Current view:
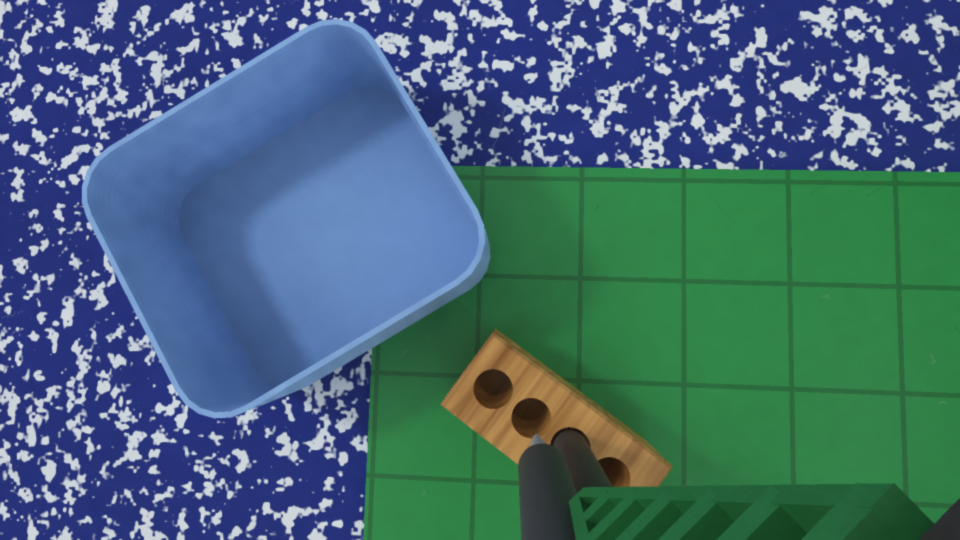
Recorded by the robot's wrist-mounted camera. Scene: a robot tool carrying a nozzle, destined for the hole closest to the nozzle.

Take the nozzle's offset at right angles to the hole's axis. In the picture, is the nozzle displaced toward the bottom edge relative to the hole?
Yes
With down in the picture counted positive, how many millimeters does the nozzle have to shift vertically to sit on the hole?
-0.8 mm
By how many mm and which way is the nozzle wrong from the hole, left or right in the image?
0.7 mm right
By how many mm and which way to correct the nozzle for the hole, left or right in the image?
0.7 mm left
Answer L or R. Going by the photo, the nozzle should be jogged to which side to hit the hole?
L
